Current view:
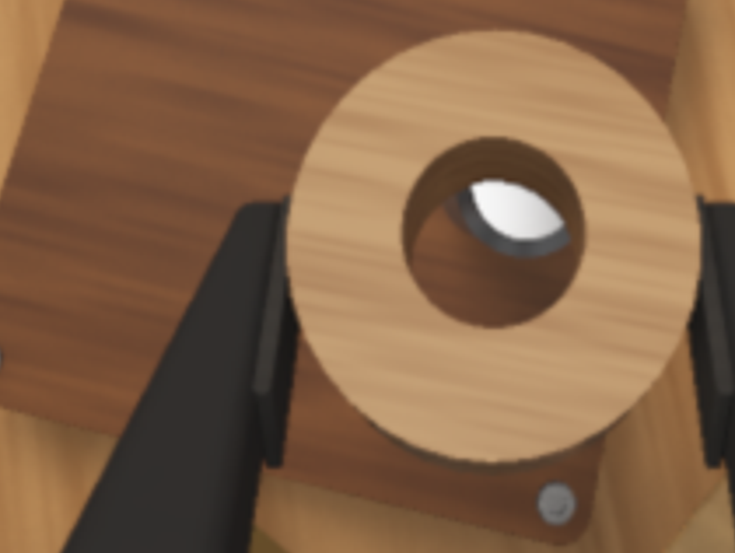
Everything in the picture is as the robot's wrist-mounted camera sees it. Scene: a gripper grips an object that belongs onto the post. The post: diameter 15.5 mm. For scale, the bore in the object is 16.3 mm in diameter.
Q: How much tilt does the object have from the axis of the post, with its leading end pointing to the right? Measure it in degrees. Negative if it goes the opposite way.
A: +4

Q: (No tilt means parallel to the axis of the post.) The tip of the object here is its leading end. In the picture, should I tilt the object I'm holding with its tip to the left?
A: Yes

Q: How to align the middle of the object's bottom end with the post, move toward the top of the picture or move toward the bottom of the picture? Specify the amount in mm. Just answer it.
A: Up, 8.2 mm

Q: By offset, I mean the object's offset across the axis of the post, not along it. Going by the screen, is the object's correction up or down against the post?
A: The correction is up on the screen.

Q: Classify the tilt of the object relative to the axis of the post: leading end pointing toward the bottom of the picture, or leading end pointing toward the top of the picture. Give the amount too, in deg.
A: Down, 13 degrees

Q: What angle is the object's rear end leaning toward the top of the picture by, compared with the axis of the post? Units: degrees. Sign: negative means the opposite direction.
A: +13

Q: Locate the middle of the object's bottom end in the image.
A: [493, 268]

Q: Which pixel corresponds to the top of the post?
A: [527, 182]

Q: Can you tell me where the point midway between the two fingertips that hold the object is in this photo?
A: [493, 233]

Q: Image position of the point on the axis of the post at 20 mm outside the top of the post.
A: [546, 180]

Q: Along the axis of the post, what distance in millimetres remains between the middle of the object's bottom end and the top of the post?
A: Hard to tell from nearly end-on: about 0 to 14 mm. A side view would settle it.

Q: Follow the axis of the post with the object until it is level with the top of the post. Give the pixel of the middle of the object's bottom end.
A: [487, 262]

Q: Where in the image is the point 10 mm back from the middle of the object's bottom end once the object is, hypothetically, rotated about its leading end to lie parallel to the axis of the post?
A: [501, 273]
